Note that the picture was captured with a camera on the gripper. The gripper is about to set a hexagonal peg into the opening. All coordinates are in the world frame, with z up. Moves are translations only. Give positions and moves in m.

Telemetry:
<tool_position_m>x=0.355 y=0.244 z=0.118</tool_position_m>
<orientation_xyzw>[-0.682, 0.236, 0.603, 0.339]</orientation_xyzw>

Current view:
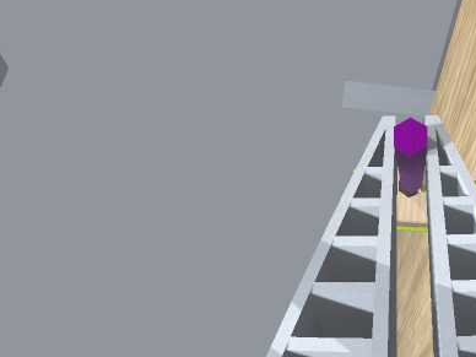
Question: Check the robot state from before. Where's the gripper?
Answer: x=0.355 y=0.244 z=0.118
